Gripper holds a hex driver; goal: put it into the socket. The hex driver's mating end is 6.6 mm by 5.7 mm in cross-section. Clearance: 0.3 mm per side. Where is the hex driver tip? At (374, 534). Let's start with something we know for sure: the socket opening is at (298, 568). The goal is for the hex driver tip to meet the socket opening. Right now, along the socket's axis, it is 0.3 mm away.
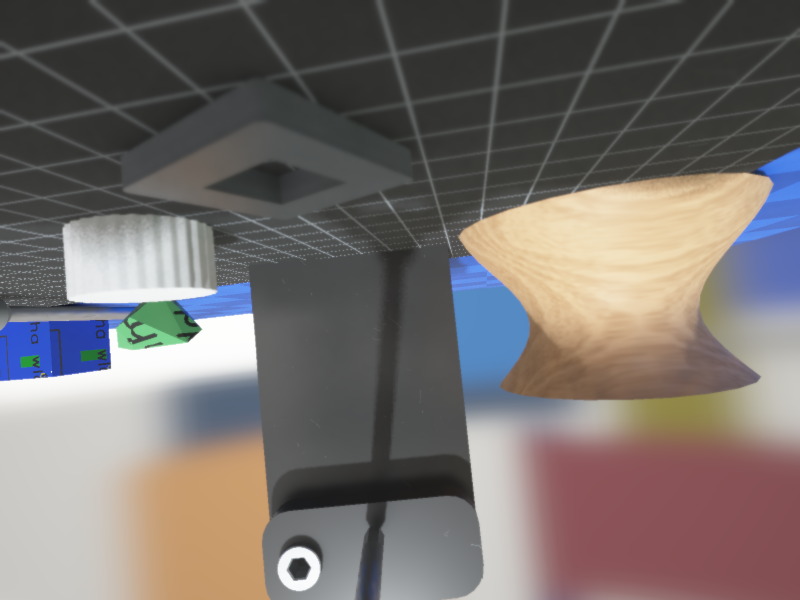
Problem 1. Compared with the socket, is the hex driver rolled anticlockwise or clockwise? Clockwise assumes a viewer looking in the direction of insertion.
Clockwise
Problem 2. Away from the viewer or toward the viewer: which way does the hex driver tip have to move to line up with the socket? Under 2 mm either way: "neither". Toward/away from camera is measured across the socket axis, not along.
Away
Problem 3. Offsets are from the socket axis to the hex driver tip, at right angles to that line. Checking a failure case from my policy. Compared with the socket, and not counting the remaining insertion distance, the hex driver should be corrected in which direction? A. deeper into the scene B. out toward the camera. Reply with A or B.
A
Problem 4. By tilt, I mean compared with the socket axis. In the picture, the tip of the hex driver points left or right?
left
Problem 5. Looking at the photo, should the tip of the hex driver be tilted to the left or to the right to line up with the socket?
To the right.
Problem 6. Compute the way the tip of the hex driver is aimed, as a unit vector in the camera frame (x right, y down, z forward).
[0.00, 0.00, 1.00]
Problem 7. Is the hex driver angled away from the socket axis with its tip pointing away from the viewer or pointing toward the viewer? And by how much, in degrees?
Toward, 2°
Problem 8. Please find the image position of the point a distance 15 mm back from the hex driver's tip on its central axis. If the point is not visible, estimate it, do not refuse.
(371, 560)
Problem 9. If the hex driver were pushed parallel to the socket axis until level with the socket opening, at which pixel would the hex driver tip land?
(374, 534)
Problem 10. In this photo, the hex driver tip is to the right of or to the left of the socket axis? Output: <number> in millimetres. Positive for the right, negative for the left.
20.5
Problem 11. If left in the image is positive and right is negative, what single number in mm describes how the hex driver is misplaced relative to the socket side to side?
-20.5 mm
